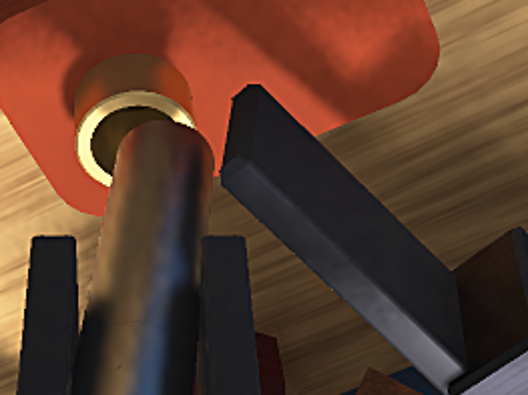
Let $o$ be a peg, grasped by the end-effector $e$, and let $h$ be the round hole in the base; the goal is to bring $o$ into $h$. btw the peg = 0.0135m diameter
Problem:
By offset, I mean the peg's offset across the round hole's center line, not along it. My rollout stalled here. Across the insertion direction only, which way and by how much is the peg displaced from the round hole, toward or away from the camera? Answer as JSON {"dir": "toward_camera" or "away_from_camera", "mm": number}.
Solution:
{"dir": "toward_camera", "mm": 5.5}

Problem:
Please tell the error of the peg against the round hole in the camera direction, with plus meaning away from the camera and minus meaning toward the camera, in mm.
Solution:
-5.5 mm

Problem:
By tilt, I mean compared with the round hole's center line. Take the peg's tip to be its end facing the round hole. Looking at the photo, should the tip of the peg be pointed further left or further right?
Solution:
It should be pointed further left.

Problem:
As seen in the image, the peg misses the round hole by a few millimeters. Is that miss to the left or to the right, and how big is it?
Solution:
To the right, 4.1 mm

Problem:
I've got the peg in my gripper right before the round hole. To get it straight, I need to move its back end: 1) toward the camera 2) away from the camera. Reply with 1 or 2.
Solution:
2

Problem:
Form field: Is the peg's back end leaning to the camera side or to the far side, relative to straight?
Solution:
The back end leans 4° to the camera side.
